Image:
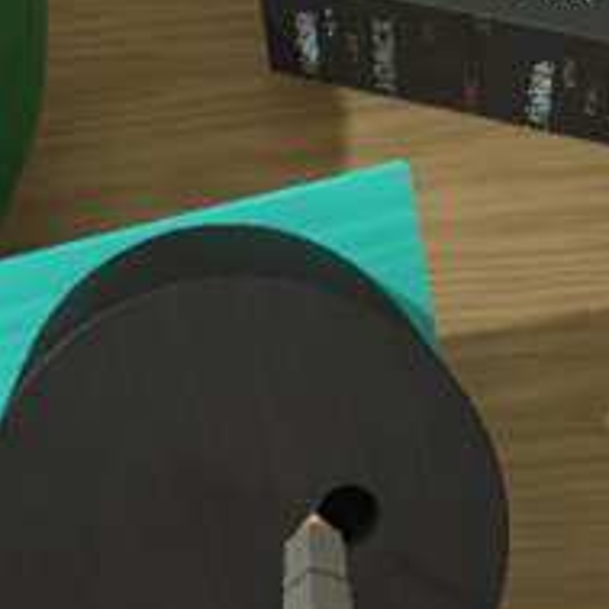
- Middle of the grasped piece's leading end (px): (314, 517)
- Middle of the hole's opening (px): (348, 515)
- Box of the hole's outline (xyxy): [317, 484, 380, 546]
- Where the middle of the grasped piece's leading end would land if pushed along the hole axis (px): (310, 503)
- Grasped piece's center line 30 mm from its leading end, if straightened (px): (335, 591)
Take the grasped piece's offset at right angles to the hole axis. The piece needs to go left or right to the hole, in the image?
Right
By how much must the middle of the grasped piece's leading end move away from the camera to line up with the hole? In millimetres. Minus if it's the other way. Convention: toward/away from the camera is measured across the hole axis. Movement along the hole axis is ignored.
3.5
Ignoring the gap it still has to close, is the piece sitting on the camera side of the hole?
Yes
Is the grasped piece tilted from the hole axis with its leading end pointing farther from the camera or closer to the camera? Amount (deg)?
Farther, 2.5 deg
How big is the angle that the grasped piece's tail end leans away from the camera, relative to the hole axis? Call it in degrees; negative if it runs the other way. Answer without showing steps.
-2.5
